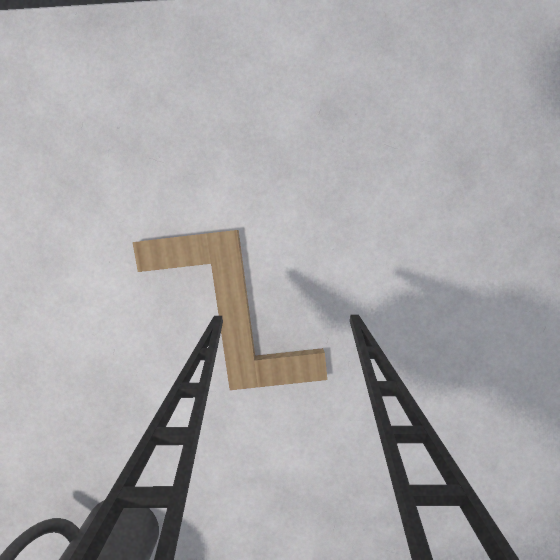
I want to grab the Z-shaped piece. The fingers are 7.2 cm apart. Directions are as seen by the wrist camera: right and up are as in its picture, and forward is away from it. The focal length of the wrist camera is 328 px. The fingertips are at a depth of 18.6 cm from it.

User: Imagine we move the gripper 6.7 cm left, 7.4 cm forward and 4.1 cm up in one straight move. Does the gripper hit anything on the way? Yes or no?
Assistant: Yes

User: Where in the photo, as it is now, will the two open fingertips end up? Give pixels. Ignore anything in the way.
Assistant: [154, 256] and [245, 255]

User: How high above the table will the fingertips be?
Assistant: 0.6 cm

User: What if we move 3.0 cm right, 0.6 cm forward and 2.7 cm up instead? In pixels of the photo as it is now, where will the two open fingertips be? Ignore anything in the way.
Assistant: [276, 270] and [400, 269]

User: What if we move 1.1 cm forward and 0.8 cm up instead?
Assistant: [225, 302] and [346, 301]
